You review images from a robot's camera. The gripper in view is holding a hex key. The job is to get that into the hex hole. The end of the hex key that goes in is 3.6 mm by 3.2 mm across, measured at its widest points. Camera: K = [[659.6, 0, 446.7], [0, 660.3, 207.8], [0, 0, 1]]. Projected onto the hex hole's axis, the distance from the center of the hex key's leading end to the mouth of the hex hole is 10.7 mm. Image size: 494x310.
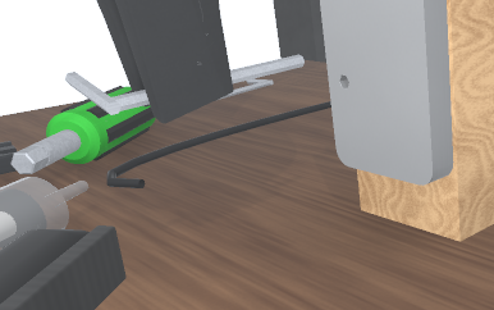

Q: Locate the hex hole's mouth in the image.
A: [344, 82]
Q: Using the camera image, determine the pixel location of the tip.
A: [301, 60]
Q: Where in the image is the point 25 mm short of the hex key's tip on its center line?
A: [226, 78]
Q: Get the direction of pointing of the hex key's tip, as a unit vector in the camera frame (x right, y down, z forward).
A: [0.66, -0.34, 0.67]
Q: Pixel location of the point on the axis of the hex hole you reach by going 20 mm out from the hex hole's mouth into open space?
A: [290, 94]
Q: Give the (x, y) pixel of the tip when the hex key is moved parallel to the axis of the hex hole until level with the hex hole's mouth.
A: [329, 55]
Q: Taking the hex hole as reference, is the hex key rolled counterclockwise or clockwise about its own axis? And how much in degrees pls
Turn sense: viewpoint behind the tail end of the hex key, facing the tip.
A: Hard to tell from this view: somewhere between 20 degrees clockwise and 20 degrees counterclockwise. I'd look again from closer, or from another side.
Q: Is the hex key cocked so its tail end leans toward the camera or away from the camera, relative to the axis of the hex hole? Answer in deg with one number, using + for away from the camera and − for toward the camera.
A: 1
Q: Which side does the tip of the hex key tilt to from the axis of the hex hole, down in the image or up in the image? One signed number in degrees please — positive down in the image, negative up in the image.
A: -2
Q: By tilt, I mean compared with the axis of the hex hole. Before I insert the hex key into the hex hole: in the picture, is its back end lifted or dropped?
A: Dropped
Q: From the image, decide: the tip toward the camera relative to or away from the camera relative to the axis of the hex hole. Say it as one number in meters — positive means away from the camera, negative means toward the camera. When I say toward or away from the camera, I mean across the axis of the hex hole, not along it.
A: 0.004
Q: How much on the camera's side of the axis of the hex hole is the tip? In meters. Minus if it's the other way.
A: -0.004
